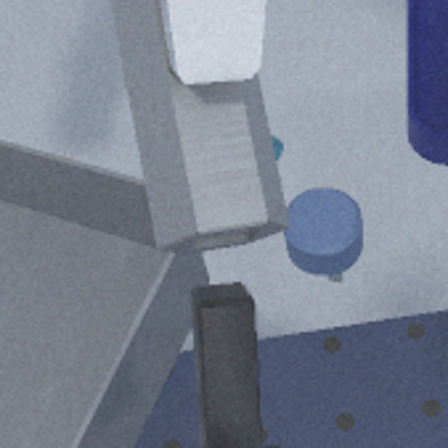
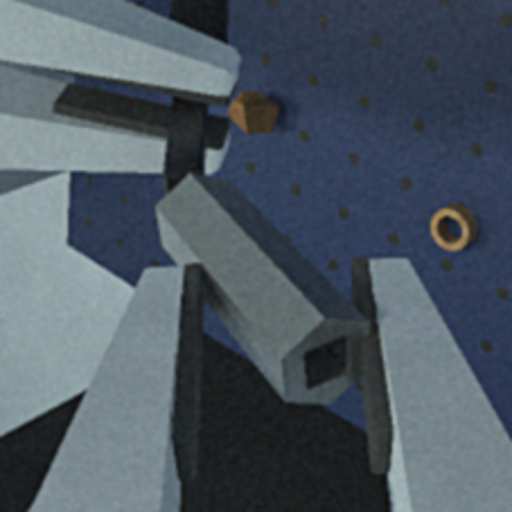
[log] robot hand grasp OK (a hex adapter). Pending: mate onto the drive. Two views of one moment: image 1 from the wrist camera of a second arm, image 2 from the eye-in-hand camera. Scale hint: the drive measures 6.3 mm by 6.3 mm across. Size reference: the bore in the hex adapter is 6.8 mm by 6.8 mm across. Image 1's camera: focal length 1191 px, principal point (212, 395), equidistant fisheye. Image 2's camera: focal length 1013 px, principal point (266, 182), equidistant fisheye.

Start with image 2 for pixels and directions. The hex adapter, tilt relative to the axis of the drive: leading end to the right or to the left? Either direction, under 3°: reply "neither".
left
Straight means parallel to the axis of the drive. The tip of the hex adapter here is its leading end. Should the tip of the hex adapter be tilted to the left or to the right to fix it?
The tip should be tilted to the right.
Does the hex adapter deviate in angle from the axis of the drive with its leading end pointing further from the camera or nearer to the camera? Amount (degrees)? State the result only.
further, 8°
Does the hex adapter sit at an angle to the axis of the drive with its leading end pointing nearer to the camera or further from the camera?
further
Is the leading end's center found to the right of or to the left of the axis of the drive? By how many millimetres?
right, 2.3 mm
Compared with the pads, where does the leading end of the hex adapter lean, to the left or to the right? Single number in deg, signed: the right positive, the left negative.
-26
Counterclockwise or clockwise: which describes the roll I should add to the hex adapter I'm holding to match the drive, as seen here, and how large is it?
Clockwise, 2°.
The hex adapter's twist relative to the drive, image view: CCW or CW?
CCW
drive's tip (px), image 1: (221, 291)
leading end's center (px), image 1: (224, 239)
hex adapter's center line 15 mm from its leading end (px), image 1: (199, 111)
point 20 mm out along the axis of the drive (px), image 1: (210, 112)
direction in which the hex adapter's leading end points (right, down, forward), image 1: [0.19, 0.98, -0.02]
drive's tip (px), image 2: (182, 189)
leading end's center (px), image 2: (195, 212)
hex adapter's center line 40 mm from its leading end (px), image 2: (316, 350)
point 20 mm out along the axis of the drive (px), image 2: (175, 265)
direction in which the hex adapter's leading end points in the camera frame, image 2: [-0.45, -0.43, 0.78]
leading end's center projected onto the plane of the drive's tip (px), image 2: (196, 193)
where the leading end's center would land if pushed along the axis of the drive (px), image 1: (227, 284)
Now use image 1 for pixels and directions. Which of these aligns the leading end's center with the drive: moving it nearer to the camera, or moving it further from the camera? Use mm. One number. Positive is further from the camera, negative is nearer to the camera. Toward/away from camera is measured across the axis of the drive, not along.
-2.3
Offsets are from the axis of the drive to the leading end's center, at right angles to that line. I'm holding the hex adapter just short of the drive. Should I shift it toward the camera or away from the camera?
I should shift it toward the camera.
